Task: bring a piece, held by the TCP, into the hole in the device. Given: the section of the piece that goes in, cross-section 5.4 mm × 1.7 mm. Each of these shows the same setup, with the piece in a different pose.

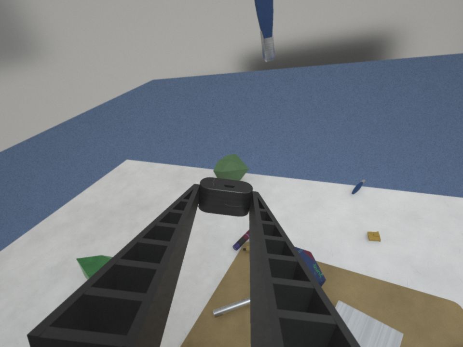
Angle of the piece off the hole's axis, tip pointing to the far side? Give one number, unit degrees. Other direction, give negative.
+2.1
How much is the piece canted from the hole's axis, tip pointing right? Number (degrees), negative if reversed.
+16.5
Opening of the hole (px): (229, 186)
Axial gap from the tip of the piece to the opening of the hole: 66.4 mm

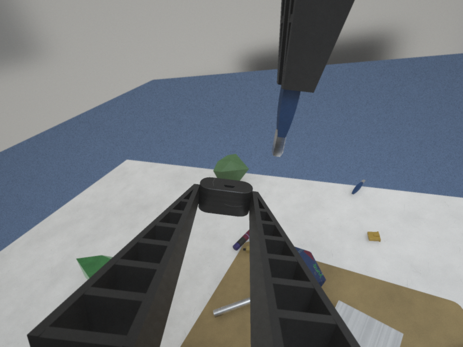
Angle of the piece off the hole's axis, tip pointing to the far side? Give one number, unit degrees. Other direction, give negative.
-3.2
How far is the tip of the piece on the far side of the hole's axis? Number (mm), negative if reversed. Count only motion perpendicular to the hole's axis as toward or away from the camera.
-14.3
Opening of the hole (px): (229, 186)
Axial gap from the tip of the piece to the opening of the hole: 28.1 mm

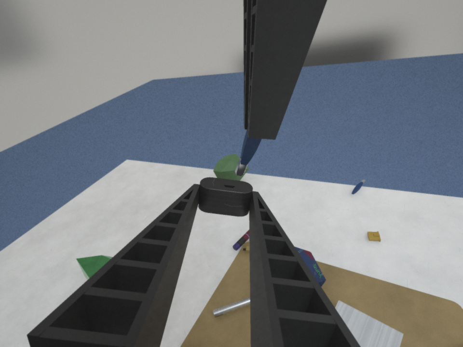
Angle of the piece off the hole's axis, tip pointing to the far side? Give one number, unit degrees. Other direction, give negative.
+16.1
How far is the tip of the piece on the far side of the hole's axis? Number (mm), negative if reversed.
+3.8
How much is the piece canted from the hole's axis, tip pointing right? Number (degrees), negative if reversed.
-8.6
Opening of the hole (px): (229, 186)
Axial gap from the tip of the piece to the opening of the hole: 6.0 mm

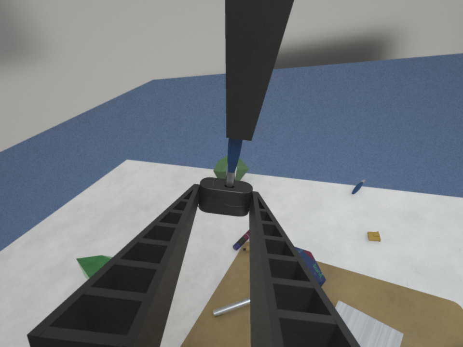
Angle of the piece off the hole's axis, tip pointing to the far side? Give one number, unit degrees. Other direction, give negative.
0.0
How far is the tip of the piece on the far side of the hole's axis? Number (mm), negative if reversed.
0.0
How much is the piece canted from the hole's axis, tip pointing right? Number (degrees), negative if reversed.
0.0
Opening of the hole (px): (229, 186)
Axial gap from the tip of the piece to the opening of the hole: 0.1 mm

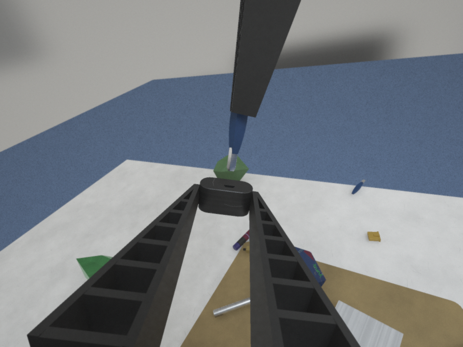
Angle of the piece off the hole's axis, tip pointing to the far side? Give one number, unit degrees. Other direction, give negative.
-19.5
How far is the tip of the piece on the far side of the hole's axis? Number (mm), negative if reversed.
-2.3
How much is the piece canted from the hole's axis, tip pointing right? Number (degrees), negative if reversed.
-0.6
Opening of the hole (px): (229, 186)
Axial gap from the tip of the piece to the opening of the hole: 10.9 mm

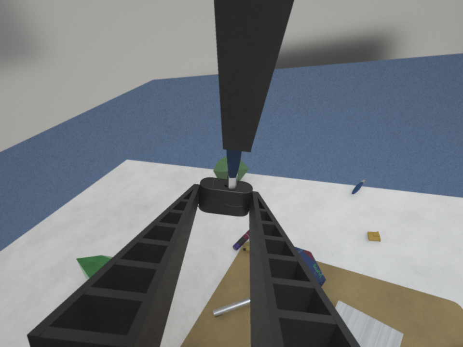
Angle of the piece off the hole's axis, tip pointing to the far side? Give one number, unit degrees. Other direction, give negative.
+14.6
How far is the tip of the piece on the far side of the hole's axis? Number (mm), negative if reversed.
-2.8
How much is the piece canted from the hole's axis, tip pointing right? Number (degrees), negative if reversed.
+3.6
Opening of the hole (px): (229, 186)
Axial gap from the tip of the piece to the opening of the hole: 0.4 mm

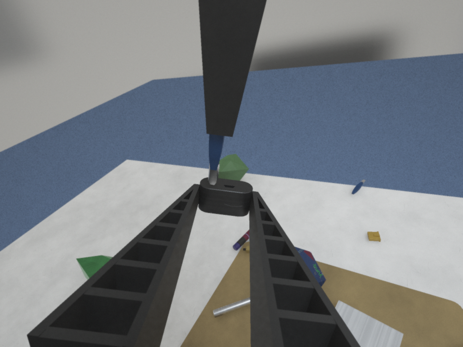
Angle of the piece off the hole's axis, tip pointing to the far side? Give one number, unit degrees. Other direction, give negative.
0.0
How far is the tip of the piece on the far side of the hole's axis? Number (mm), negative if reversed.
-3.2
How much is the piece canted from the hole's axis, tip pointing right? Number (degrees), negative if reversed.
0.0
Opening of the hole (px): (229, 186)
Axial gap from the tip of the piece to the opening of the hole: 2.1 mm

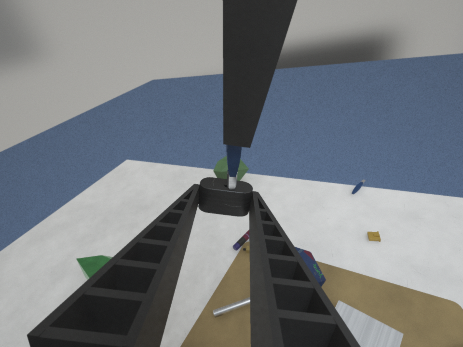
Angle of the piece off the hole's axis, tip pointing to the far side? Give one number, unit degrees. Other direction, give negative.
+9.3
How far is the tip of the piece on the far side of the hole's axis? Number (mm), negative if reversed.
-2.9
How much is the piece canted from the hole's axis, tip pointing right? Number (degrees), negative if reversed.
+4.1
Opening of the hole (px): (229, 186)
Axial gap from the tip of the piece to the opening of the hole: 0.4 mm
